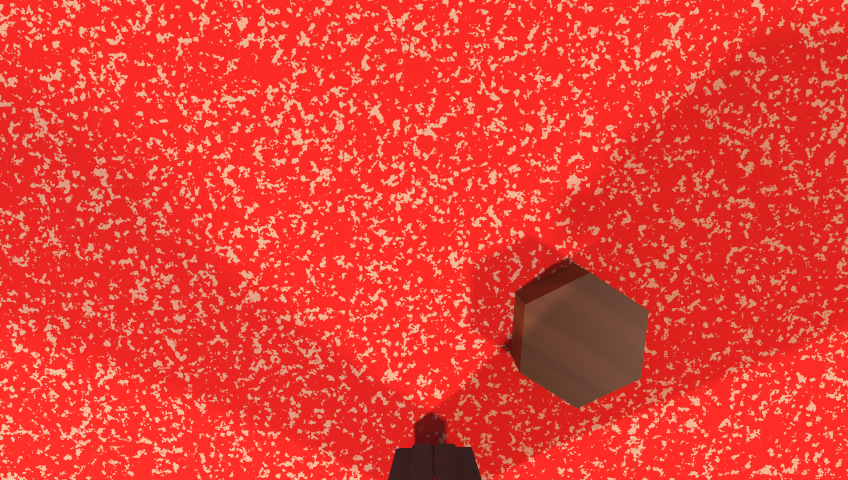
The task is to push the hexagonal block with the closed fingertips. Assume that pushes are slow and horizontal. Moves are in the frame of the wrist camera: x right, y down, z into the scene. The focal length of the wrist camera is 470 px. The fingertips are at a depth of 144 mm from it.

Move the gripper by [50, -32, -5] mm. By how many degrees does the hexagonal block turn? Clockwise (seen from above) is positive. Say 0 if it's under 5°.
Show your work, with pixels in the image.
The push goes from [434, 477] to [602, 378].
In the image, it goes mostly right.
The center of mass is at [575, 333].
The push's line passes below the center of mass.
Pushing right, below the center of mass, turns it counterclockwise.
Answer: -41
